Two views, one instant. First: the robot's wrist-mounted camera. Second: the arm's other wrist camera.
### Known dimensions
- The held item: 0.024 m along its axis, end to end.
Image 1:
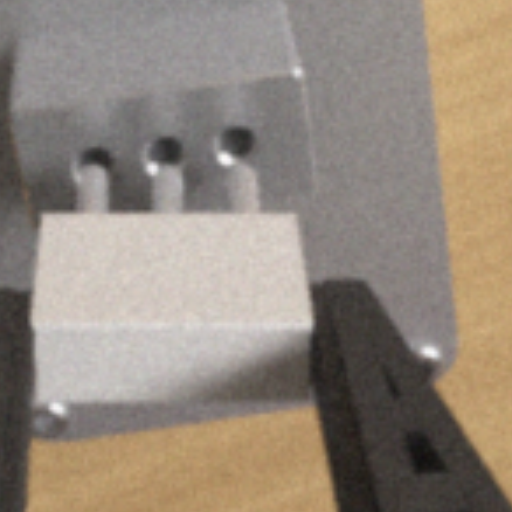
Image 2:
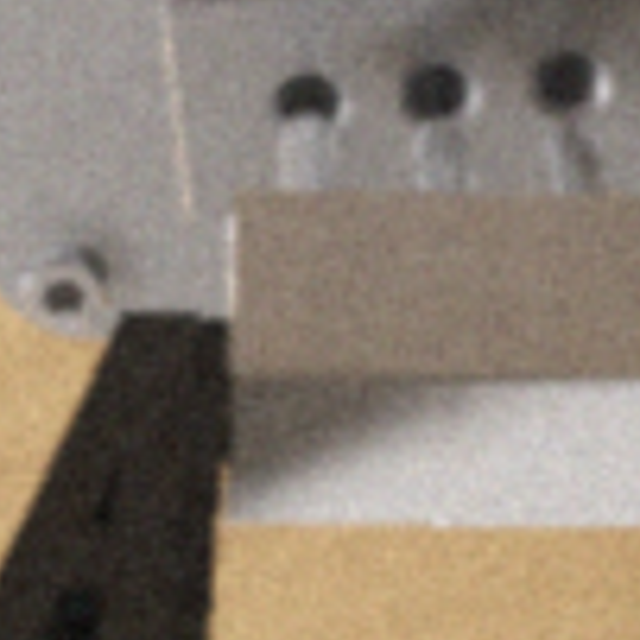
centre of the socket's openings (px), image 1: (165, 156)
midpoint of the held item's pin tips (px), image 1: (166, 177)
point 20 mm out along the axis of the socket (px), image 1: (176, 291)
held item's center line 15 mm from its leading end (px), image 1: (169, 285)
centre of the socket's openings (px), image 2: (438, 96)
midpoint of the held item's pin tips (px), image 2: (441, 140)
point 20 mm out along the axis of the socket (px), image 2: (454, 341)
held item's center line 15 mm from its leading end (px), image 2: (463, 320)
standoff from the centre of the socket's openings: 4 mm
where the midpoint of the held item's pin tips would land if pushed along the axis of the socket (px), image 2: (438, 99)
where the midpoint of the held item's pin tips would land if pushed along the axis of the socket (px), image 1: (165, 154)

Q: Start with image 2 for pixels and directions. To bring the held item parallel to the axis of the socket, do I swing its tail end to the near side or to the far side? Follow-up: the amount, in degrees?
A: far side, 2°

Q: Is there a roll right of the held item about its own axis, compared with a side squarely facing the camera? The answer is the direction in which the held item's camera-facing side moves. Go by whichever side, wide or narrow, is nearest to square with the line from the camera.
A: yes

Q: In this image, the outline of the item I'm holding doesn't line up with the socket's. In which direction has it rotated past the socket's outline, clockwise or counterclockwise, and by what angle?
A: Clockwise, 8°.

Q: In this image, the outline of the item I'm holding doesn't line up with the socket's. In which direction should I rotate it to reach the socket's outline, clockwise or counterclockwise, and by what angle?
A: Counterclockwise, 8°.

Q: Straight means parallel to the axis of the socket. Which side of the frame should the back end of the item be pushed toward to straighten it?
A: Left

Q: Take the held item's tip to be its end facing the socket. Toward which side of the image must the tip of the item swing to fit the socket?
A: Right

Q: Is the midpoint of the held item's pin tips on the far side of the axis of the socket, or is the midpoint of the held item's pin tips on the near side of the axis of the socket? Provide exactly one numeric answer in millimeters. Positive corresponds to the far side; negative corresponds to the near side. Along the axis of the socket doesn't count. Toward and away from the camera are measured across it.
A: 0

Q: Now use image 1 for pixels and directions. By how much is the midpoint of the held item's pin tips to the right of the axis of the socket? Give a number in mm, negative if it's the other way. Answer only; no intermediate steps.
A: 0

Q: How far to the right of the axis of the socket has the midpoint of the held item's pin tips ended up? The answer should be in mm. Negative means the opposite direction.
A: 0

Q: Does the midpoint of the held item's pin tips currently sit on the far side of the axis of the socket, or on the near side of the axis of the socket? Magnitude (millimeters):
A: 0 mm
